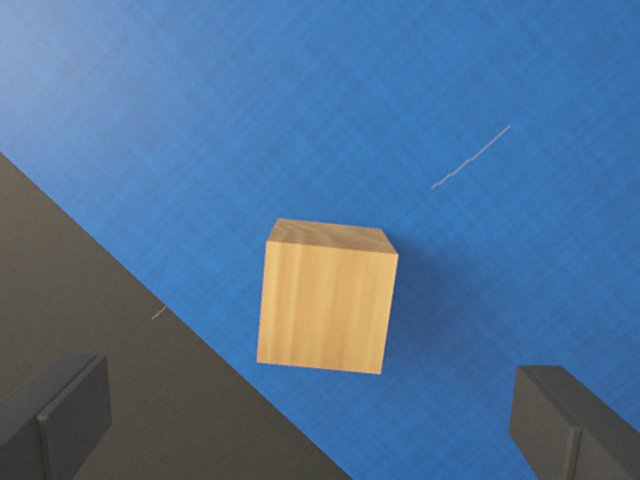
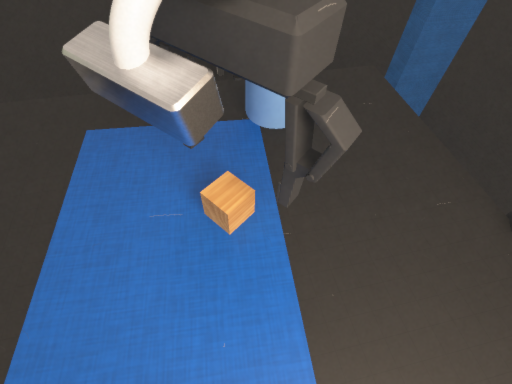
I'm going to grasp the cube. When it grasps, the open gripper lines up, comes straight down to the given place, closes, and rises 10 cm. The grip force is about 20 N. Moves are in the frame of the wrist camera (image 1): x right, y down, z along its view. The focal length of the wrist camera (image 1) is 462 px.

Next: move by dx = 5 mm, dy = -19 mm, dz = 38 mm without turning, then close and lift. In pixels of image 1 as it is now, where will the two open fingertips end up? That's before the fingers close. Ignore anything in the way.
(183, 284) and (475, 291)

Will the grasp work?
Yes

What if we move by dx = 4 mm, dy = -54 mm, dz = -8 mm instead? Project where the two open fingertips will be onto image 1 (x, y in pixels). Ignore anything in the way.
(112, 134) and (548, 146)
